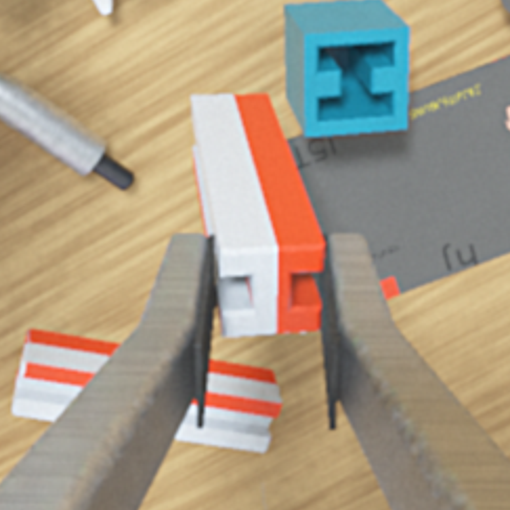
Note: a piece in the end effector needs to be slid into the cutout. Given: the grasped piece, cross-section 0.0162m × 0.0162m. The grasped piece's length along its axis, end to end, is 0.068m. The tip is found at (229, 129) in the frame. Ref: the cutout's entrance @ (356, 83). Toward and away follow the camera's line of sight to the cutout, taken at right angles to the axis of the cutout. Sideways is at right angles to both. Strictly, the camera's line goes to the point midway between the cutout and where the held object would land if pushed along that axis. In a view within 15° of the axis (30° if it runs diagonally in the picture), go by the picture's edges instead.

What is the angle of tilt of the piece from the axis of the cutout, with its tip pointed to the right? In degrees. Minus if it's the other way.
2

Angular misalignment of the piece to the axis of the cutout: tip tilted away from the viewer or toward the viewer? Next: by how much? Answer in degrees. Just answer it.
1 degree toward
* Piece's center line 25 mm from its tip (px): (242, 178)
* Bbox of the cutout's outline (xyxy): [318, 42, 395, 122]
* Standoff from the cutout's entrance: 2.7 mm
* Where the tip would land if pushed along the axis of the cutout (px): (228, 124)
